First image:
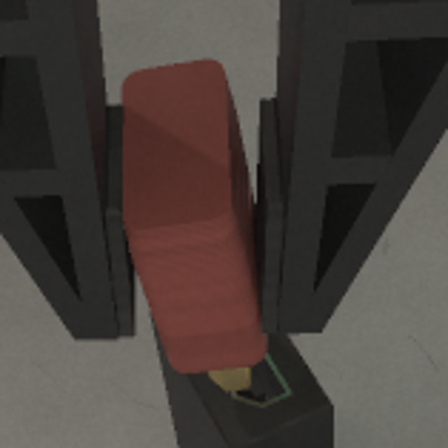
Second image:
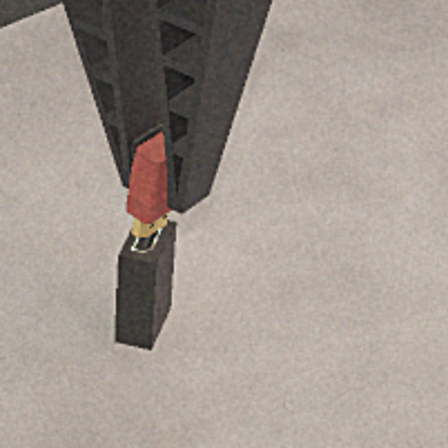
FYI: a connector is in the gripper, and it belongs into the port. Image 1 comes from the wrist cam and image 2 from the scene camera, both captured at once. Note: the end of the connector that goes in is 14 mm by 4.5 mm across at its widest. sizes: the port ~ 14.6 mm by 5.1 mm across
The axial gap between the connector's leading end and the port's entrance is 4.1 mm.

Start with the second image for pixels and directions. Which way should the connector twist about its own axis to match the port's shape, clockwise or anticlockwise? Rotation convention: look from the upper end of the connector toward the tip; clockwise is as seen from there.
Anticlockwise
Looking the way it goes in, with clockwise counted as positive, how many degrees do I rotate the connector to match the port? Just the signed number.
-24
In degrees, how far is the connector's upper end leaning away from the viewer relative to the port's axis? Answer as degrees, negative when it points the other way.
-1
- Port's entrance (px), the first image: (238, 355)
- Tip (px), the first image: (227, 338)
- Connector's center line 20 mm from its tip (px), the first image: (198, 232)
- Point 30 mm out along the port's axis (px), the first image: (218, 178)
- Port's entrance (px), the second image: (147, 237)
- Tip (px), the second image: (151, 228)
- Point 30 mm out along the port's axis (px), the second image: (151, 162)
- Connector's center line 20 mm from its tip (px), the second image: (159, 178)
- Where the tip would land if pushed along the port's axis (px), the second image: (150, 238)
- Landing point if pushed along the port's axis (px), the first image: (230, 358)
